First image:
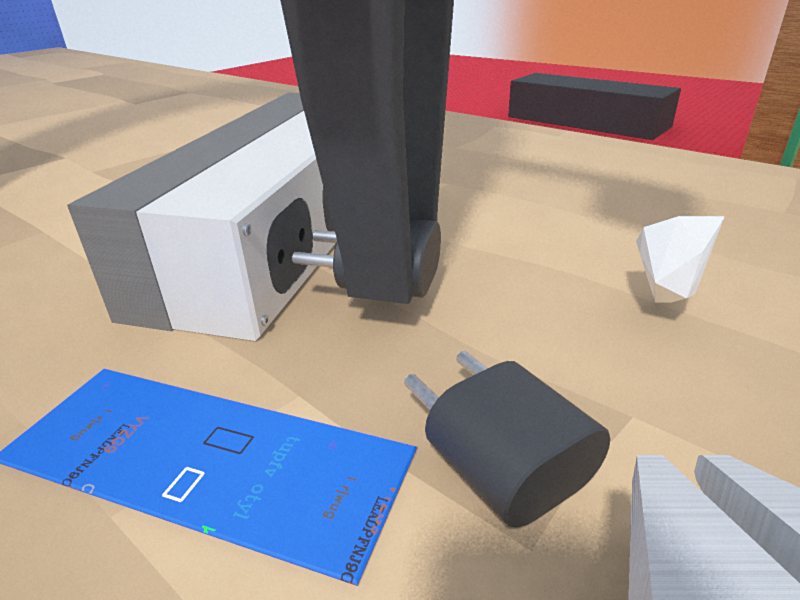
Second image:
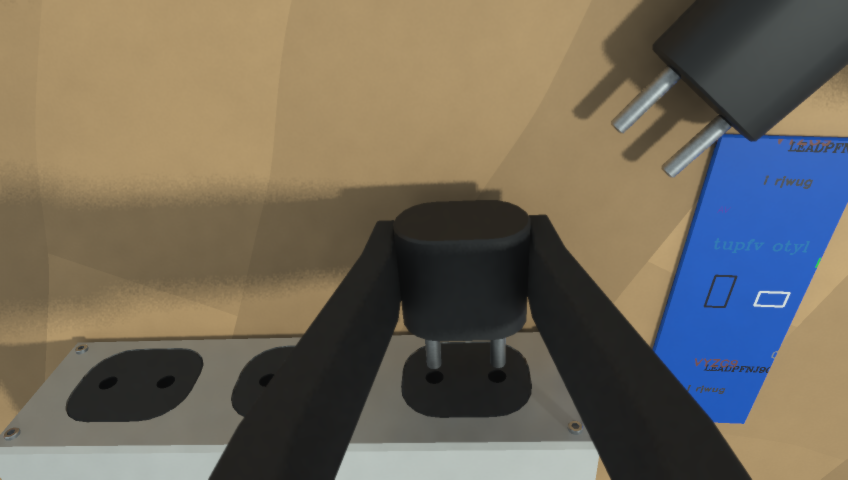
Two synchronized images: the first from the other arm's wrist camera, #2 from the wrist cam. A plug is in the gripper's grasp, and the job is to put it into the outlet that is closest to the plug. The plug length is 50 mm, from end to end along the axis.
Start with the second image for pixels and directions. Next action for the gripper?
It's lined up and straight, so push it straight in.
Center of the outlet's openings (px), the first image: (291, 245)
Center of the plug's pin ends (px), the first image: (304, 246)
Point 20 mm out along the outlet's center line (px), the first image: (340, 250)
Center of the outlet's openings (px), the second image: (465, 376)
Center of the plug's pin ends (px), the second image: (466, 364)
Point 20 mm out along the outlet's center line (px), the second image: (463, 325)
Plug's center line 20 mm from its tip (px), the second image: (464, 312)
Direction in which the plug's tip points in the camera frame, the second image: [0.06, 0.85, 0.52]
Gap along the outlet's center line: 5.3 mm
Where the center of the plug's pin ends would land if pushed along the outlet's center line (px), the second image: (466, 377)
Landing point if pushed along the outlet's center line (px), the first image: (291, 244)

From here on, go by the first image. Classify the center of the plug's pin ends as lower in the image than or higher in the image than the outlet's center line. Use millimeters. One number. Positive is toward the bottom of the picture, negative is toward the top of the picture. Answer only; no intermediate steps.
-0.1
